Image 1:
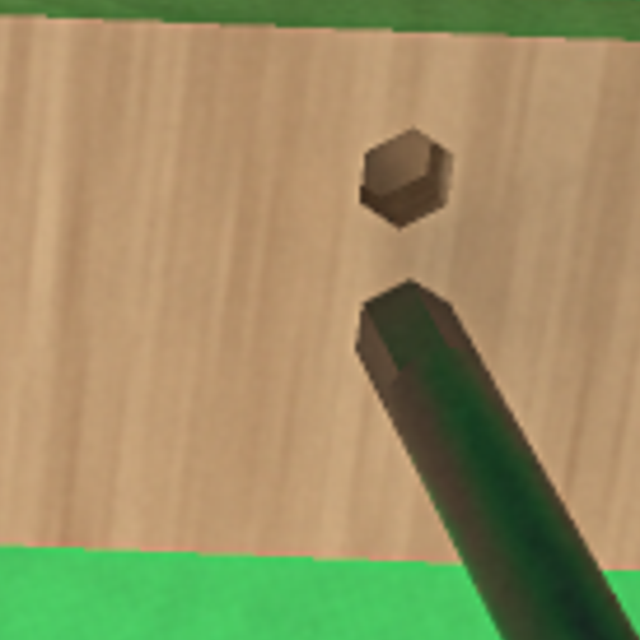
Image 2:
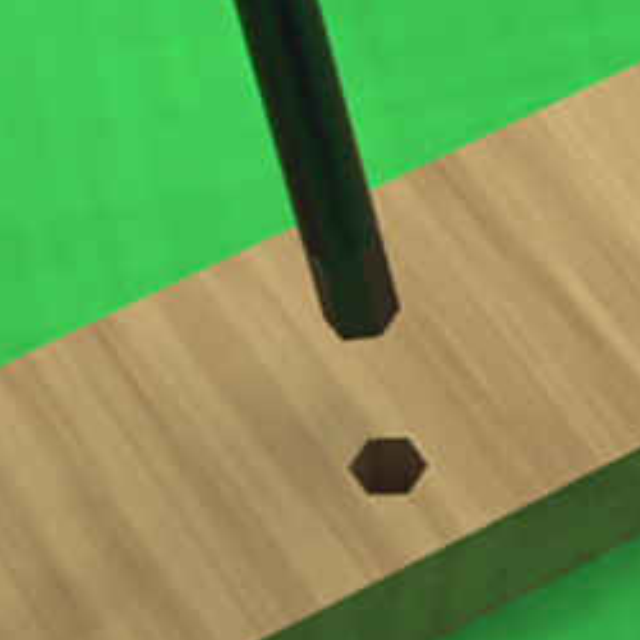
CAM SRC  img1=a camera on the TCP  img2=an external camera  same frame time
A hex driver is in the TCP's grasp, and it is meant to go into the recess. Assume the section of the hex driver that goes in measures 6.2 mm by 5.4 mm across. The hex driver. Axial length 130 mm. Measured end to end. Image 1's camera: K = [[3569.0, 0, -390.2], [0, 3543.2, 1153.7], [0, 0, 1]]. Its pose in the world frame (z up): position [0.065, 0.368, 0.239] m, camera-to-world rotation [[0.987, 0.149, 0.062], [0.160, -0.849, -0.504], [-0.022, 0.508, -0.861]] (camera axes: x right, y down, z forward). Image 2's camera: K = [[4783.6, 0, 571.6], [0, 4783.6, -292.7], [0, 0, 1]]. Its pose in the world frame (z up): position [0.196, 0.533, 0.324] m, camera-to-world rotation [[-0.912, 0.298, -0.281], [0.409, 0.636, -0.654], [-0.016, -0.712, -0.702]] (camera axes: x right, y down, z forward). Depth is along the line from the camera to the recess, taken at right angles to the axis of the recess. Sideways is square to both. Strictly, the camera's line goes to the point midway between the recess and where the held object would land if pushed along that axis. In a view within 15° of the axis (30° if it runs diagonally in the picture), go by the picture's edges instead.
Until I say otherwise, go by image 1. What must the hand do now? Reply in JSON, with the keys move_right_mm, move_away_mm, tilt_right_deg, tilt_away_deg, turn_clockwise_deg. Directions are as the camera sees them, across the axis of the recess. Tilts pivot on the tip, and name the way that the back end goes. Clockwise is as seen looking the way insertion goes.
{"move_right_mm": 4.7, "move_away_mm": -3.6, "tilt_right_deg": 1, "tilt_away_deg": -9, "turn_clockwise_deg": 1}
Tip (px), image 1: [400, 323]
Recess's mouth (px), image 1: [406, 178]
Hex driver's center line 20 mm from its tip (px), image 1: [481, 475]
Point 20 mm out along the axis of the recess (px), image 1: [464, 270]
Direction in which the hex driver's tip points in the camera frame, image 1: [-0.06, -0.62, 0.78]
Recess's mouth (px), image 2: [388, 466]
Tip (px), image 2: [363, 316]
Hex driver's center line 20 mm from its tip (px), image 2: [315, 142]
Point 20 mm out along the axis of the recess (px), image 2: [376, 310]
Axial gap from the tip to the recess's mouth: 12 mm
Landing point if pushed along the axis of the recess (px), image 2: [369, 409]
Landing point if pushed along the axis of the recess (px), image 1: [368, 266]
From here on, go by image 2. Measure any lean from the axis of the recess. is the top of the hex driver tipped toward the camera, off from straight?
no
